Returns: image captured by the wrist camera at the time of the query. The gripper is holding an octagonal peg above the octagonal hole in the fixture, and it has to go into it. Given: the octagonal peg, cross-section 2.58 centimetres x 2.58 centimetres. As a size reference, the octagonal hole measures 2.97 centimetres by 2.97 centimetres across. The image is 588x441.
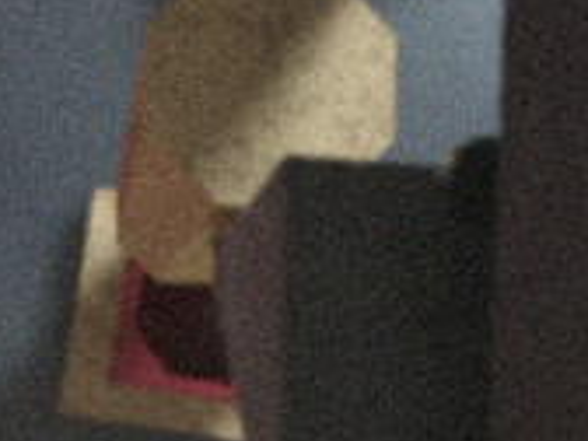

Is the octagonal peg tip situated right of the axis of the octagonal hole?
no
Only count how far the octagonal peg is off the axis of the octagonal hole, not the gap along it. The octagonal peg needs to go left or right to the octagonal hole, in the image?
Right
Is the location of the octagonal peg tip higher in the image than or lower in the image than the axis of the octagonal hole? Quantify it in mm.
higher, 17.3 mm
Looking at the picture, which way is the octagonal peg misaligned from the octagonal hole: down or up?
Up
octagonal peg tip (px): (184, 212)
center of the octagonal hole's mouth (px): (211, 308)
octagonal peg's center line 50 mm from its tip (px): (229, 145)
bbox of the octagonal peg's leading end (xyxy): [114, 142, 253, 281]
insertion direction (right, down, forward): [-0.09, 0.01, 1.00]
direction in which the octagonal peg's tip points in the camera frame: [-0.13, 0.03, 0.99]
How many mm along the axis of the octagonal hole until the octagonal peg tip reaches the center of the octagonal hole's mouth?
Can't tell exactly when looking along the axis: roughly 7 to 26 mm. A side view would settle it.
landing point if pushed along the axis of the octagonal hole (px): (178, 222)
